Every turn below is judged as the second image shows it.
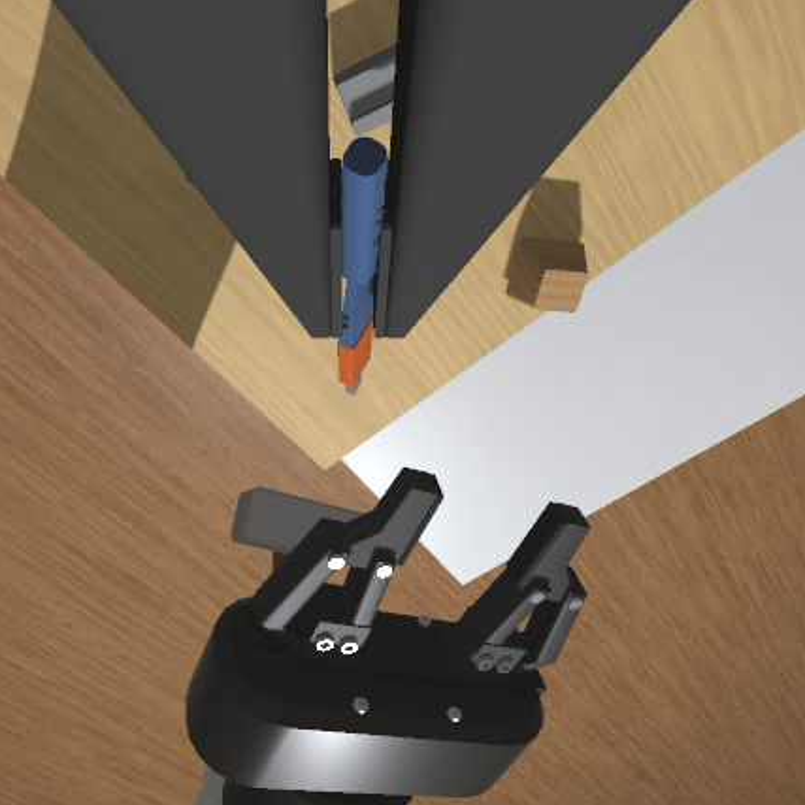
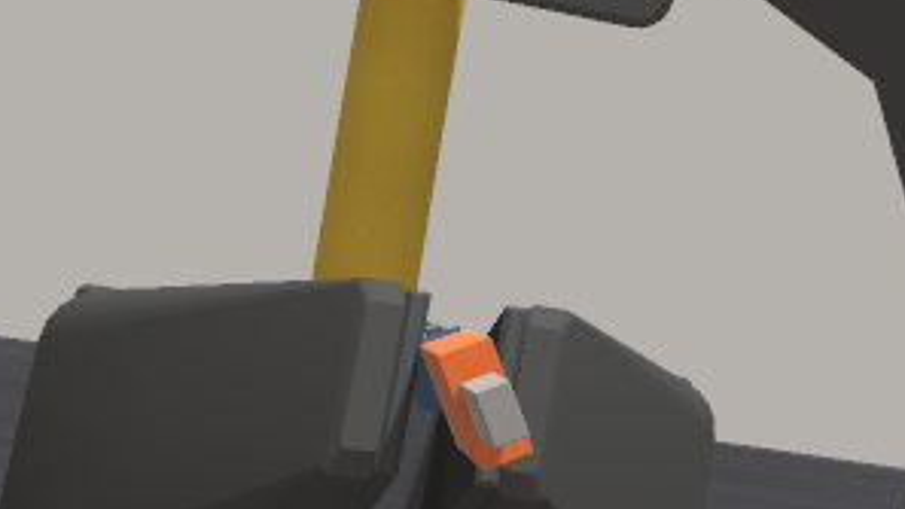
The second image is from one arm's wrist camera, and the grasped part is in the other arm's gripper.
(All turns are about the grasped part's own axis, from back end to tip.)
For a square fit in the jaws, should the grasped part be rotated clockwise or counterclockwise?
Clockwise
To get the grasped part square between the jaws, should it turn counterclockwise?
No
